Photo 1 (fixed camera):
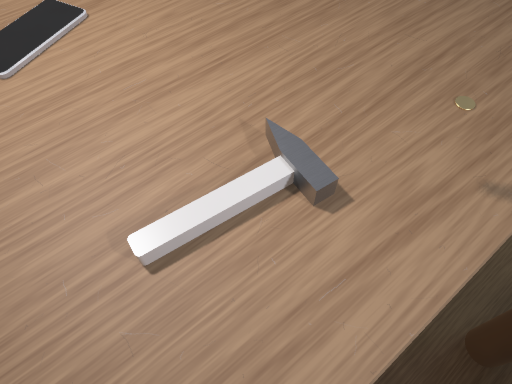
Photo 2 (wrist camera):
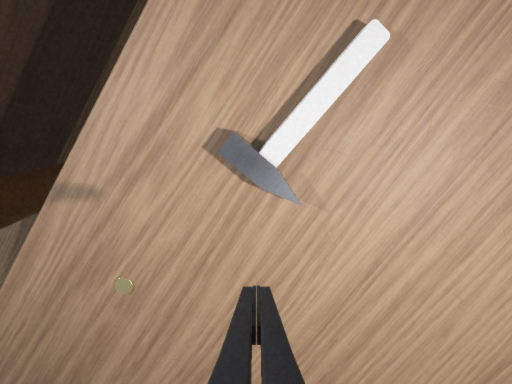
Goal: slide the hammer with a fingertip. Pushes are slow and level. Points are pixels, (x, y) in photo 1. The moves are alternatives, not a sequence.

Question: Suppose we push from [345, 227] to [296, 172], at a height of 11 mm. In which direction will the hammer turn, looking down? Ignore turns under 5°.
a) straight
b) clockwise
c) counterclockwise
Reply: a

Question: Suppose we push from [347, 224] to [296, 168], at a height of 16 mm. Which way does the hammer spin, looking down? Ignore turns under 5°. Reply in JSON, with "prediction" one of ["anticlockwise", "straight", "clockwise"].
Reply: {"prediction": "straight"}

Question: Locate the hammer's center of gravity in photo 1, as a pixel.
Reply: [292, 167]
